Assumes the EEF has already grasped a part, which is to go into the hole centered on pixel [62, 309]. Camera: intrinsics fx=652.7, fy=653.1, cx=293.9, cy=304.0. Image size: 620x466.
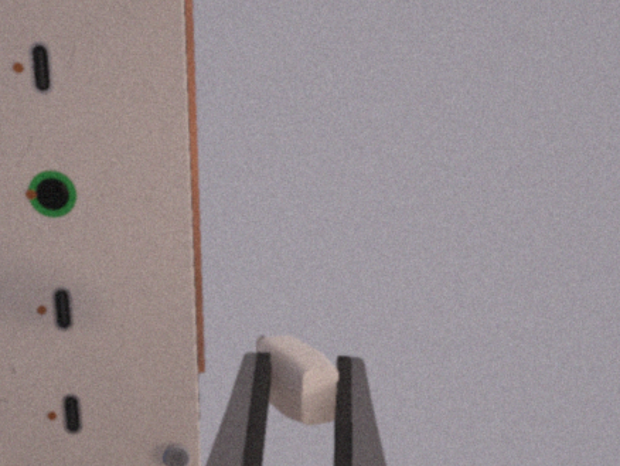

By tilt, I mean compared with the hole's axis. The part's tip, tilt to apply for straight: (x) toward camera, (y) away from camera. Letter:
x

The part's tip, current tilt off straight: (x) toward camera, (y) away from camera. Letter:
y

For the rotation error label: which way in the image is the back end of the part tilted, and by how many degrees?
Right, 15°

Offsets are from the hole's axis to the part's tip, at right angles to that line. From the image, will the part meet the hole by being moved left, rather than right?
Yes

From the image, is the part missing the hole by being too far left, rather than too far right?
No

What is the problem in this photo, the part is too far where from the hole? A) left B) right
B
